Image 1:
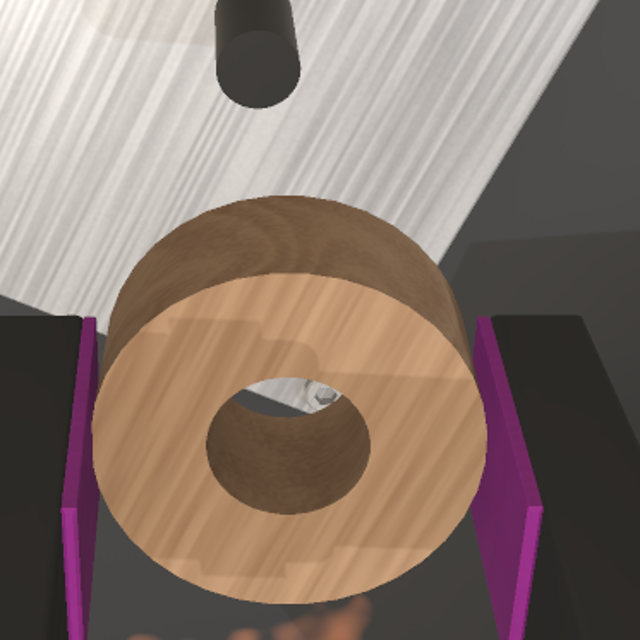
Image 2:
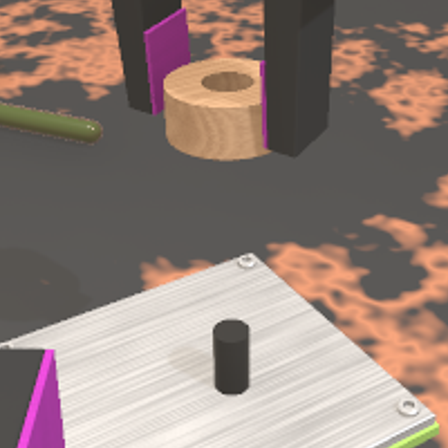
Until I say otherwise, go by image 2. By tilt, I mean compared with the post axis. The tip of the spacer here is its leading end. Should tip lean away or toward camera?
away

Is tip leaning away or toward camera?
toward
